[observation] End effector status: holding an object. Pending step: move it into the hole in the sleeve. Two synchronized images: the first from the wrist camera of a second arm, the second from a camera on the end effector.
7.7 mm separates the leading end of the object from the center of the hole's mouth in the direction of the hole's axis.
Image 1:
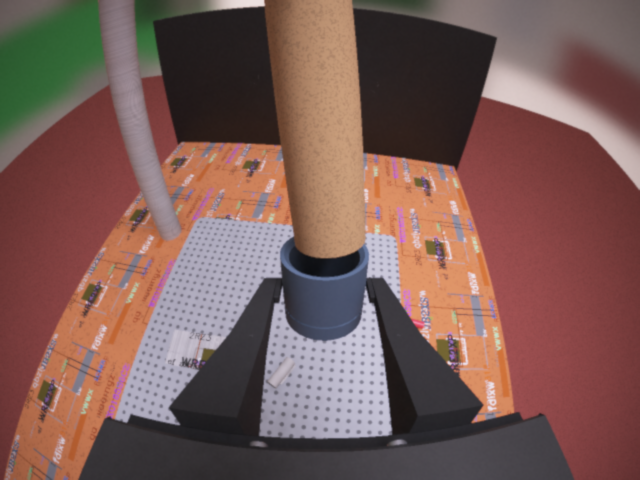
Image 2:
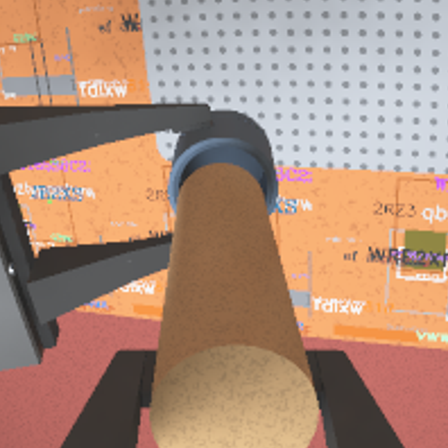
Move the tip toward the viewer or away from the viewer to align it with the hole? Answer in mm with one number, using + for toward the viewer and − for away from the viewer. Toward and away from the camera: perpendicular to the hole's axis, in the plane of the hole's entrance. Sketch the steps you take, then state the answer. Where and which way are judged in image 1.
Image 1: tip at (330,238), hole at (324,251)
Image 2: tip at (220,205), hole at (223,190)
Let g be the gap along the axis, d the offset away from image 1's camera, and s the offset to the right in image 1
s ≈ 2.3 mm
In image 1 it looks 5.8 mm out along the axis: 0.83 g + 0.56 d - 0.01 s = 5.8
In image 2 it looks -0.8 mm across the axis (right is positive): 0.99 d + 0.14 s = -0.8
Solving: g = 7.8 mm, d = -1.1 mm
Answer: -1.1
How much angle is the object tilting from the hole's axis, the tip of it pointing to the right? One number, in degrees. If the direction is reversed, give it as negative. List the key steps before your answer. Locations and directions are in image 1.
Tip at (330,238)
50 mm back along its center line: (319,119)
If it were straight, that would be at (332,119)
The difference has a component of 13.3 px to the left
At about 2.76 px/mm, that's 13.3 / 2.76 = 4.8 mm
Its back end leans asin(4.8 / 50) = 6° that way, so its tip points to the right
Answer: +6
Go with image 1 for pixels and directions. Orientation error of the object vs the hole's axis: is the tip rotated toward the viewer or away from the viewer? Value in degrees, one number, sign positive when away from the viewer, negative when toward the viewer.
-2
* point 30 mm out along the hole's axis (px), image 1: (325,188)
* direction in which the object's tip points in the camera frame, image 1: [0.09, 0.87, 0.49]
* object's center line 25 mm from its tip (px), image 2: (222,228)
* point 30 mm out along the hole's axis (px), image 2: (223,225)
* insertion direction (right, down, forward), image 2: [0.00, -0.46, 0.89]
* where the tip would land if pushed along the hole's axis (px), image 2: (221,196)
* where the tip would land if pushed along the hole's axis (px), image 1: (329,253)
